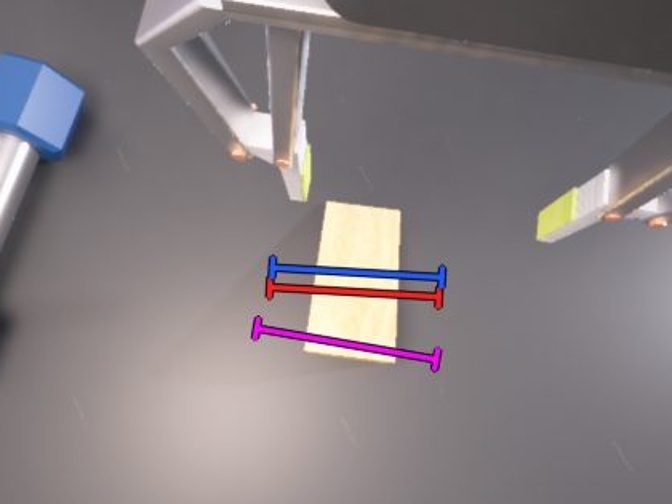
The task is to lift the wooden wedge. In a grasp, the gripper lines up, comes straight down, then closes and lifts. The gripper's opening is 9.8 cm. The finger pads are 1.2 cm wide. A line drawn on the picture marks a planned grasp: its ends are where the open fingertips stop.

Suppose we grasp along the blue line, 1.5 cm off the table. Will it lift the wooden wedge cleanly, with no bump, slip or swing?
Yes.
